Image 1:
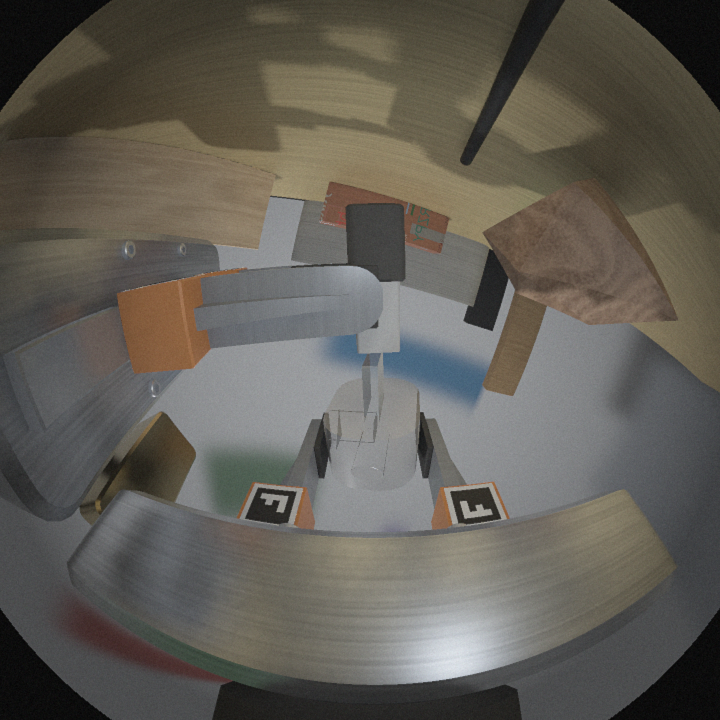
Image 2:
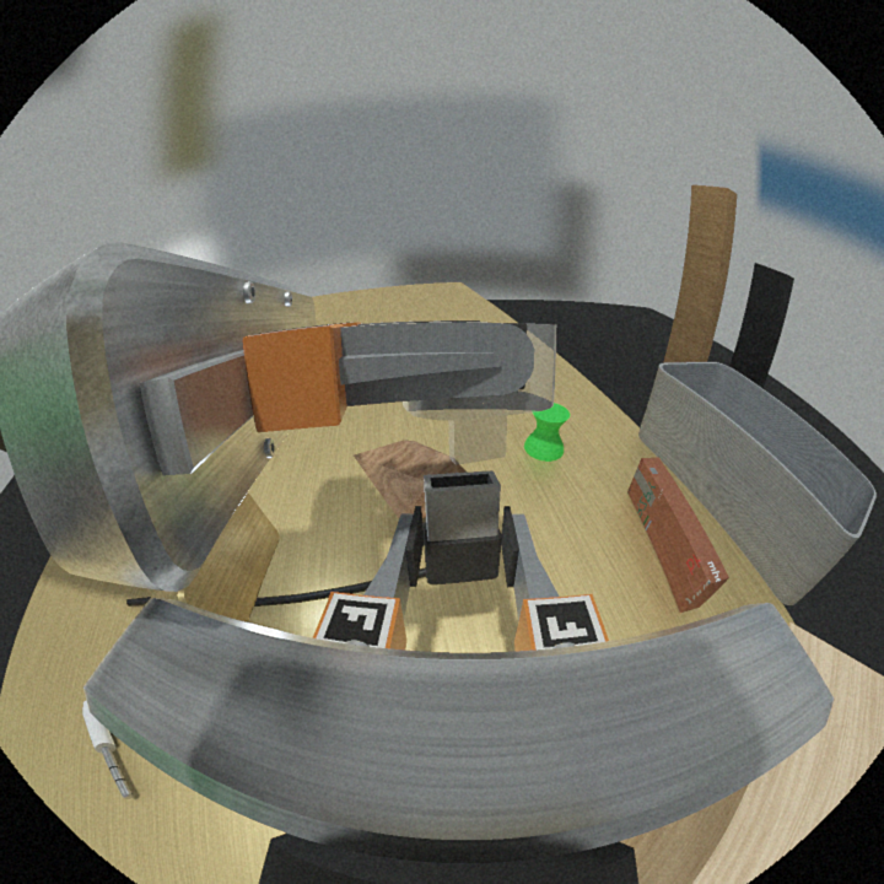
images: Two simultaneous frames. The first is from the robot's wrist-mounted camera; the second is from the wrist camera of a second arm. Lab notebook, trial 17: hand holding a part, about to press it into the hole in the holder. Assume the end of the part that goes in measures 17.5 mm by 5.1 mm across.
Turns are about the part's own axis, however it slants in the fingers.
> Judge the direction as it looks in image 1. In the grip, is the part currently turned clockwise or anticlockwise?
clockwise

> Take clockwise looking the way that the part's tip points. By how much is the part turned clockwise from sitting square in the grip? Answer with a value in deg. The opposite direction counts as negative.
-7.6

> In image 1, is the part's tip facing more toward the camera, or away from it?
toward

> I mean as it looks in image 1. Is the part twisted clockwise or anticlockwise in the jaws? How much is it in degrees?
7.6 deg clockwise

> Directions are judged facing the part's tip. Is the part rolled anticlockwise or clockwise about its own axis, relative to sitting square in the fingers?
clockwise
